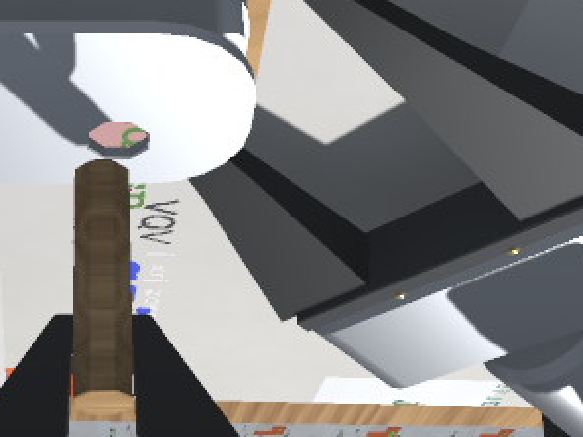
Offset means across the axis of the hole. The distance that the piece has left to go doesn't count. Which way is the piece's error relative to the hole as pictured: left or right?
Left

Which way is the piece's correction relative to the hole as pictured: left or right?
Right

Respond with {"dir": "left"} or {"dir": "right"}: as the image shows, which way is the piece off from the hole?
{"dir": "left"}
